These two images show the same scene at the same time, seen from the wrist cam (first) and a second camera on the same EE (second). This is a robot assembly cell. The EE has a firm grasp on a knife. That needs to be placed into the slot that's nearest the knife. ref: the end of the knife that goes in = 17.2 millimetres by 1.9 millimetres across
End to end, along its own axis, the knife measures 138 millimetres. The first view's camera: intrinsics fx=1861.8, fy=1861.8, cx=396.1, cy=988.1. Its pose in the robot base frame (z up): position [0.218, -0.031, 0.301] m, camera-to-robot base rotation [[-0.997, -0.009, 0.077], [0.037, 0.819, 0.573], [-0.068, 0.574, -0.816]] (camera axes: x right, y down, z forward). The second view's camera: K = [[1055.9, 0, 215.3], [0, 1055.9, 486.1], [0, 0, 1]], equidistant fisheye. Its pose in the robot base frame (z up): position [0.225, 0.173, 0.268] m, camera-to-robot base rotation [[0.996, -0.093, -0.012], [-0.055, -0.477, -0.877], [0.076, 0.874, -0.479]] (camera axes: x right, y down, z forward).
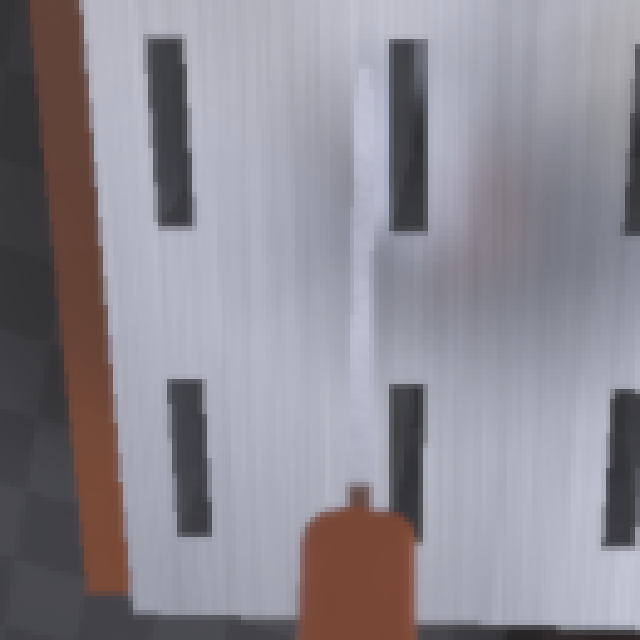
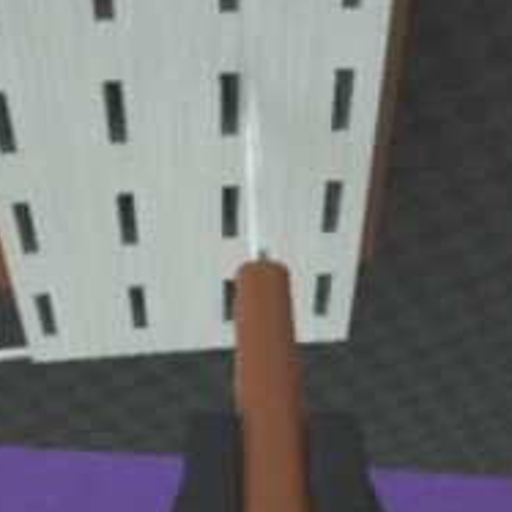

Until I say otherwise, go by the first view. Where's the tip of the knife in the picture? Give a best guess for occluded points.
[365, 143]
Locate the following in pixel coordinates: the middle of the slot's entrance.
[408, 139]
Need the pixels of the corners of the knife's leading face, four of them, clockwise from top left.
[361, 65], [370, 65], [368, 215], [360, 215]
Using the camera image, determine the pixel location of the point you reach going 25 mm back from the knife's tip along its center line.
[363, 265]
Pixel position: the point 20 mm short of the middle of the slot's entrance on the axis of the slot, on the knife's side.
[395, 178]
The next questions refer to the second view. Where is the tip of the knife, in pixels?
[250, 113]
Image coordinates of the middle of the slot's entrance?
[229, 105]
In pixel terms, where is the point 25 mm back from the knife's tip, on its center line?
[253, 163]
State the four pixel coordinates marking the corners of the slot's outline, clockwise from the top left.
[219, 73], [239, 72], [239, 135], [220, 136]
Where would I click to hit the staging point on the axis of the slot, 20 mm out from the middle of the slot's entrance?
[237, 163]
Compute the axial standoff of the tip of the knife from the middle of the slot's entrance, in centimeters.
0.3
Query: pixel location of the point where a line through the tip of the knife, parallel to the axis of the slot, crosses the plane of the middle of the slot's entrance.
[248, 104]
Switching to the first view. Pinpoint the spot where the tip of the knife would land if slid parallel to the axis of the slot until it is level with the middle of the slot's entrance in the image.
[367, 136]
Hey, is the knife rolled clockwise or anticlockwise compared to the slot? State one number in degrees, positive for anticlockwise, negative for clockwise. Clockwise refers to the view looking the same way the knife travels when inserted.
-1
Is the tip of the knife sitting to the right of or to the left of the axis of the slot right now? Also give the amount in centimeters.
0.5 cm left
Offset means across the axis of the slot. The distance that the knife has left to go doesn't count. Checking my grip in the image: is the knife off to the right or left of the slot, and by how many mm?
Left, 5 mm
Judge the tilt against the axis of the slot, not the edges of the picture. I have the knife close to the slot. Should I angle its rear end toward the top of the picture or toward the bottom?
Top
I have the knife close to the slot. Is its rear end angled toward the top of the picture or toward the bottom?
Bottom
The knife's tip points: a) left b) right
a
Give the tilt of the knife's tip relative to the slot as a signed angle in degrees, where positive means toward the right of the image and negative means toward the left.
-4°
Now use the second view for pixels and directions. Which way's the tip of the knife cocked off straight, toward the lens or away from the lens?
Away
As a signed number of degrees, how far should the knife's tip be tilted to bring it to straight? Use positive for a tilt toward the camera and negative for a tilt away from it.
+16°
